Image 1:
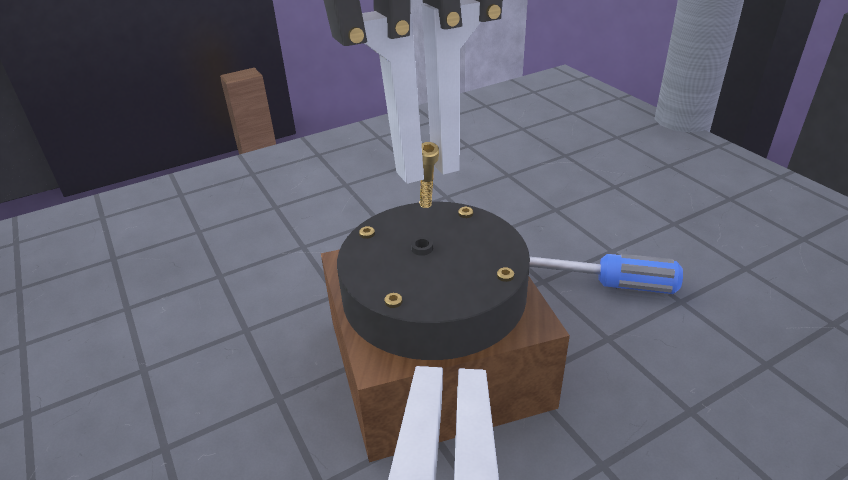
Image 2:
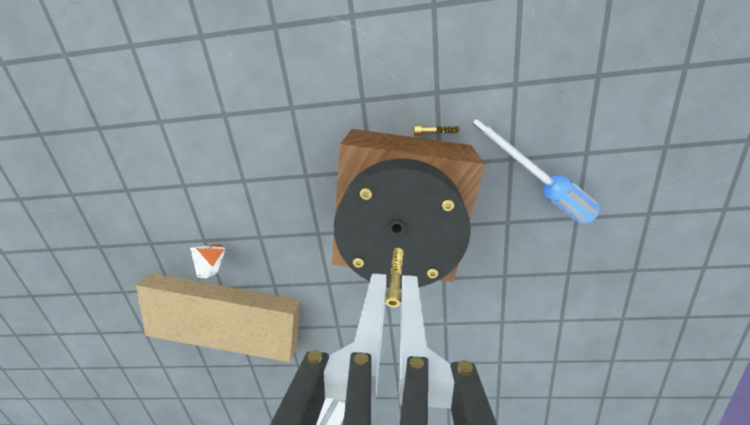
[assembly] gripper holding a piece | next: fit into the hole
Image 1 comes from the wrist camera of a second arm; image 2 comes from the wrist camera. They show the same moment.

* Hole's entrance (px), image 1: (421, 243)
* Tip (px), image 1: (425, 203)
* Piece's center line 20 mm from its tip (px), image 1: (427, 170)
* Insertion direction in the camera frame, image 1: [0.03, 0.80, 0.60]
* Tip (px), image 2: (398, 250)
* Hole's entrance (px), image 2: (396, 228)
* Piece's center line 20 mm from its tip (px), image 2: (395, 282)
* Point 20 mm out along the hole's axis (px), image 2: (395, 246)
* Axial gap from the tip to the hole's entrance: 21 mm
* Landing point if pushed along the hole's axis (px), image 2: (399, 231)
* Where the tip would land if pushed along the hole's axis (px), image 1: (427, 244)

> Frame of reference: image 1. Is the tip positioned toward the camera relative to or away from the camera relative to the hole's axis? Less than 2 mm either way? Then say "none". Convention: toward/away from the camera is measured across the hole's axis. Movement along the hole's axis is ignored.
none

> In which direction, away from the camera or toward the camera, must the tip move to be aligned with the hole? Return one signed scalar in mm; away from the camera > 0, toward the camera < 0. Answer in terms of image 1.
+1

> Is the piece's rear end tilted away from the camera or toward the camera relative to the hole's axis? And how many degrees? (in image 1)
Toward, 17 degrees

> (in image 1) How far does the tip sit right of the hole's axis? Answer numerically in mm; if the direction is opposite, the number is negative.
+2

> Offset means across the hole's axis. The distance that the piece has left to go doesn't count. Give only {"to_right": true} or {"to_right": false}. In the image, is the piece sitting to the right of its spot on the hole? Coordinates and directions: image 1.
{"to_right": true}

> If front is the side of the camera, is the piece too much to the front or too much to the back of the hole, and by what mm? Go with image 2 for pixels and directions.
Too much to the back, 2 mm.
